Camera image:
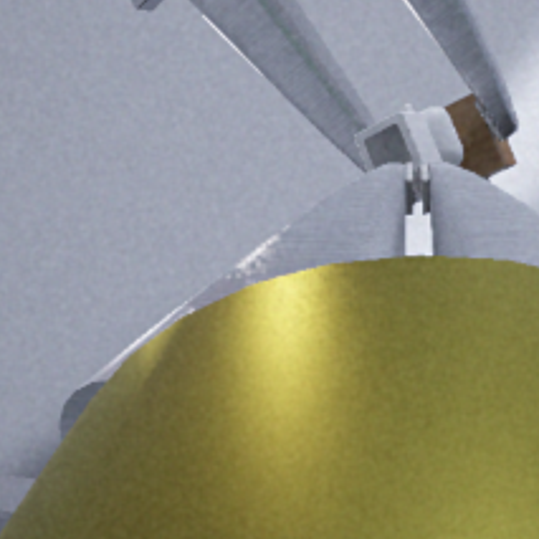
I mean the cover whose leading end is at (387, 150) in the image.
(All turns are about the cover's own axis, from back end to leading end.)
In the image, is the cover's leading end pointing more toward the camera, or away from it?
toward
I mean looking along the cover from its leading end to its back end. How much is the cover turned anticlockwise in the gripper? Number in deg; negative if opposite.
-11
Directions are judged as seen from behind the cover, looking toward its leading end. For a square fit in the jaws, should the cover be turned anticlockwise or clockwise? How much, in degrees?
11° clockwise
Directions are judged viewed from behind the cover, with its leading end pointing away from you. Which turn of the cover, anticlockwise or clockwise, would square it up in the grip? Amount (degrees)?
11° clockwise
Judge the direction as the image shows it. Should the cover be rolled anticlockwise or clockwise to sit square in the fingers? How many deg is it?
11° anticlockwise
